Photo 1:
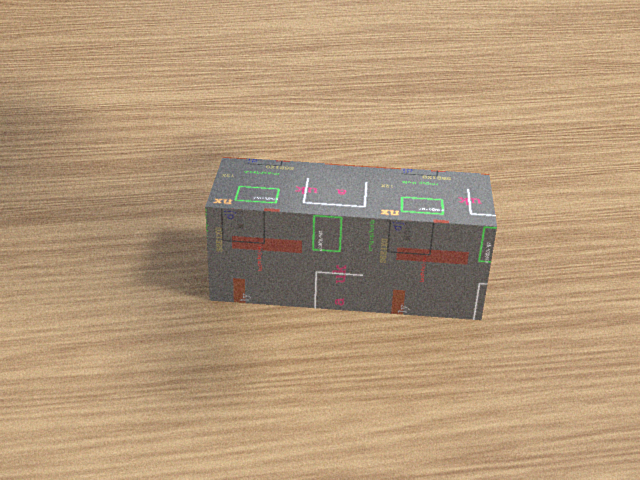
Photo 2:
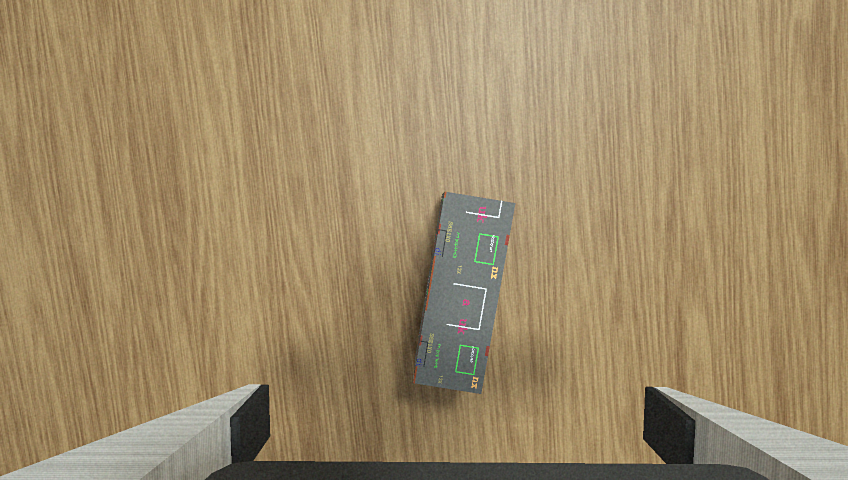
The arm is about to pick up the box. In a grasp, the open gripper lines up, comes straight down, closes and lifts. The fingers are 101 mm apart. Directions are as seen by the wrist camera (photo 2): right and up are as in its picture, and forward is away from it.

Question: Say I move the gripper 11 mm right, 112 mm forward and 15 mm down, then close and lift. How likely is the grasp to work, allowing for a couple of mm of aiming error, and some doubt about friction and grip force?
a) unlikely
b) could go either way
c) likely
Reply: c

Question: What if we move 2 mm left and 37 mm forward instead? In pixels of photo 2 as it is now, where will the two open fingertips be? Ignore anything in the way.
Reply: [302, 368] and [582, 369]

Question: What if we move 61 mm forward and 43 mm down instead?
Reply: [323, 454] and [566, 456]
